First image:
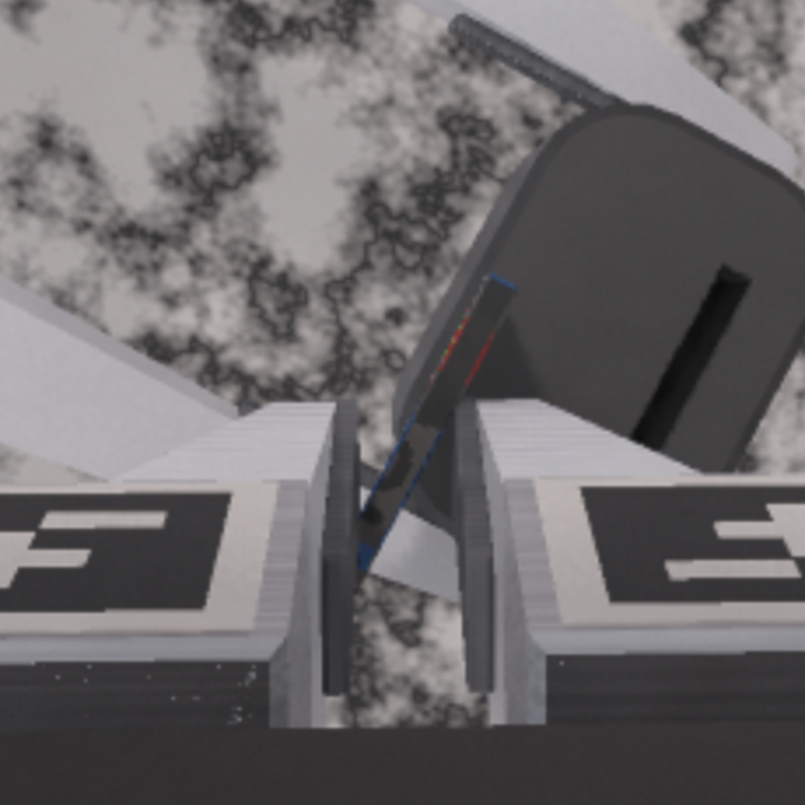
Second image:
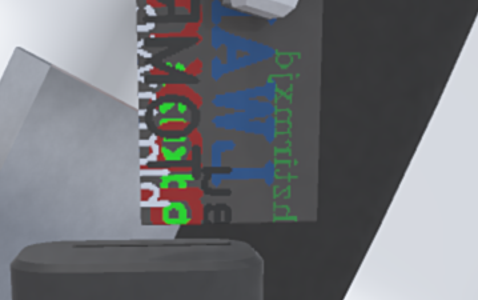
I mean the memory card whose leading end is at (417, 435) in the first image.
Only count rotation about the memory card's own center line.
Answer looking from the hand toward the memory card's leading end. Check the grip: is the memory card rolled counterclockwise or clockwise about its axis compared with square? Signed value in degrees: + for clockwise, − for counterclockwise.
29
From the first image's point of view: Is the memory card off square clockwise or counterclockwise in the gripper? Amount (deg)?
clockwise, 29 deg
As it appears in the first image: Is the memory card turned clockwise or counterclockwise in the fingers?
clockwise
